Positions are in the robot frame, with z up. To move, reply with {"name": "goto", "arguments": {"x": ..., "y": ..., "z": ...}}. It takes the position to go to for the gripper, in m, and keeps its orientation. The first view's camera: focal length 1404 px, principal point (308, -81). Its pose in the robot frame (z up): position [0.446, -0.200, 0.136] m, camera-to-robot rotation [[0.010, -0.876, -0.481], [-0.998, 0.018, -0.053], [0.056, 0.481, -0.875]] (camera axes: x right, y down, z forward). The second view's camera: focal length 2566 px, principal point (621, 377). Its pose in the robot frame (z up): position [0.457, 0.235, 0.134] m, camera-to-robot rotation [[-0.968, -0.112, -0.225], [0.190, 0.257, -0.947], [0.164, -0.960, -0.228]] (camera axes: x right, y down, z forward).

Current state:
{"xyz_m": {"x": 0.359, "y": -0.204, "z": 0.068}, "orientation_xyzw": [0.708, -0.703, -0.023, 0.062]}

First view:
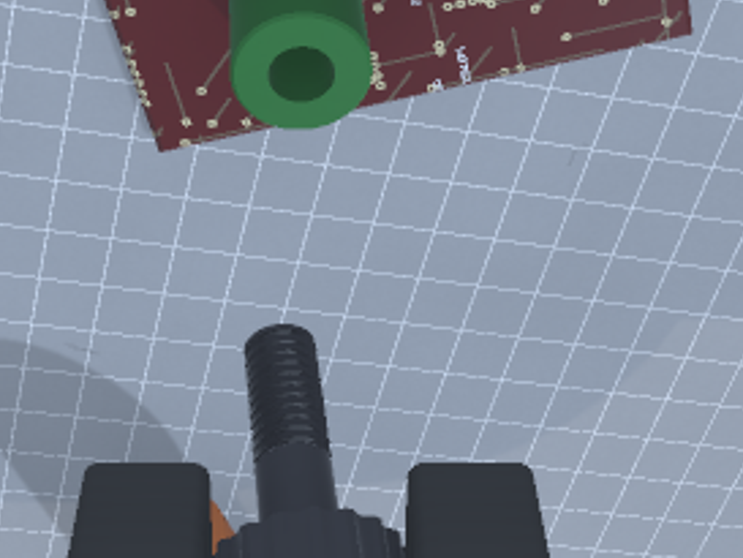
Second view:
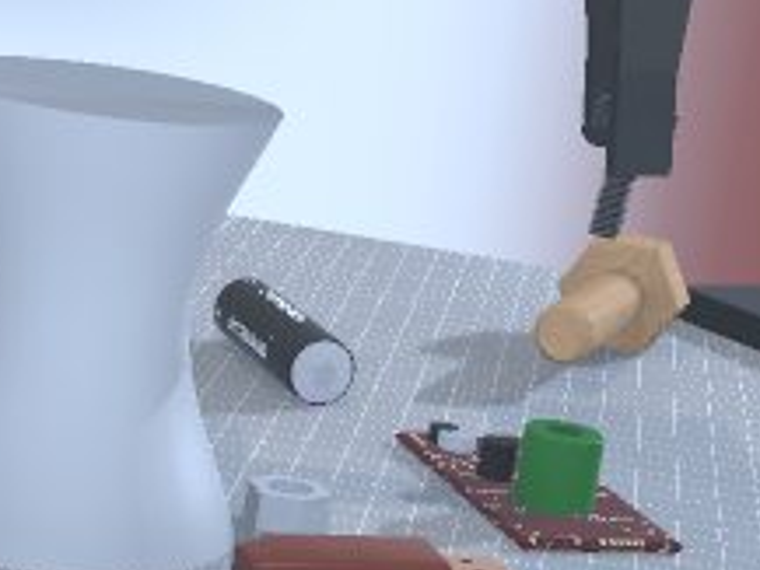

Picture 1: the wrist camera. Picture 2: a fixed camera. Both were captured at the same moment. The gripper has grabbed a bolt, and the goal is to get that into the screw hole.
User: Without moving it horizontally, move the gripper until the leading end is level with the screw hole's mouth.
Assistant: {"name": "goto", "arguments": {"x": 0.359, "y": -0.204, "z": 0.031}}
